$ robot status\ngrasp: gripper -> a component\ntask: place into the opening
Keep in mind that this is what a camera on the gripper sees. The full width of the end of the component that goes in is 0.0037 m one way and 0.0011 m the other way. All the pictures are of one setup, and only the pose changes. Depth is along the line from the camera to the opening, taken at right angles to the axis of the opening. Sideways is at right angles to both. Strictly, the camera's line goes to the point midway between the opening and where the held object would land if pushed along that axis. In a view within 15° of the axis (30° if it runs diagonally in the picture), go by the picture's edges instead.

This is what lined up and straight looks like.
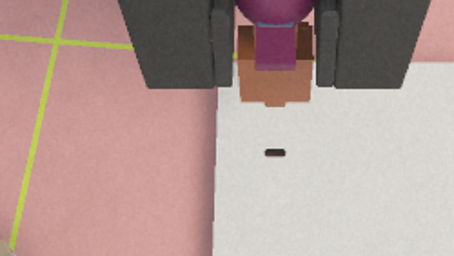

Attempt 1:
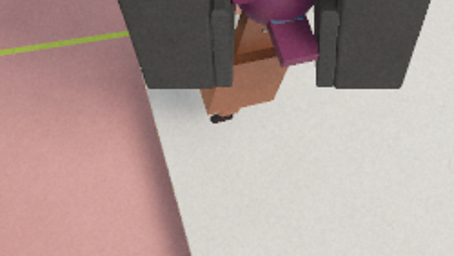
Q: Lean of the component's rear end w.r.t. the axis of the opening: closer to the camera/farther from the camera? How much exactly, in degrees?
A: farther, 2.1°
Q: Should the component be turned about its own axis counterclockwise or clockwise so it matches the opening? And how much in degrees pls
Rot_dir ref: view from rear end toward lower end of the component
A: clockwise, 0.5°

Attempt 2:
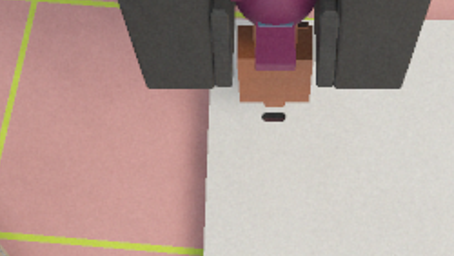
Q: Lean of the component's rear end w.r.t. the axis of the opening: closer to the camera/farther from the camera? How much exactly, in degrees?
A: closer, 0.1°
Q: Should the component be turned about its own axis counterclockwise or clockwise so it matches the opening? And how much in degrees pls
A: 0.0°

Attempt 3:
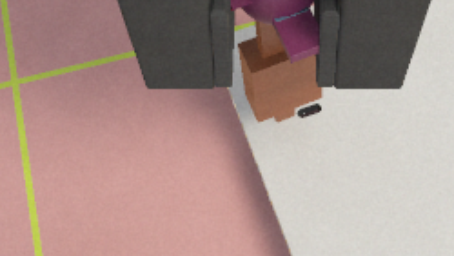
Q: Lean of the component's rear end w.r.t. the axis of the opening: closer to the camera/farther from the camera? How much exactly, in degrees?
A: farther, 0.6°
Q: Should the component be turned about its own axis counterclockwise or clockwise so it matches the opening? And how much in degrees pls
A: clockwise, 2.3°

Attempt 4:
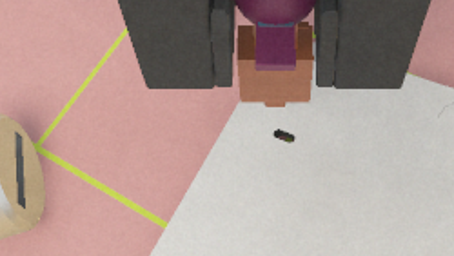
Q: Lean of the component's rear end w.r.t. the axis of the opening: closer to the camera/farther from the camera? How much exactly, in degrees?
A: closer, 13.0°
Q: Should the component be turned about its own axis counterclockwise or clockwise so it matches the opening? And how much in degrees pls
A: clockwise, 28.0°

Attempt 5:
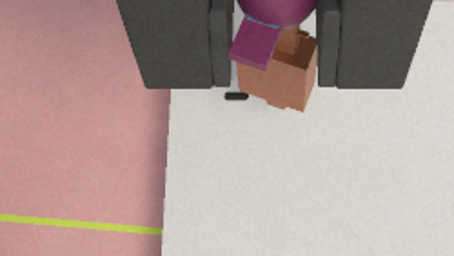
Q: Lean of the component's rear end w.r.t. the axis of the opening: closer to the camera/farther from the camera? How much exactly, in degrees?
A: farther, 0.1°
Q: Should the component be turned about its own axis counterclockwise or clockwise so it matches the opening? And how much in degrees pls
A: counterclockwise, 20.3°
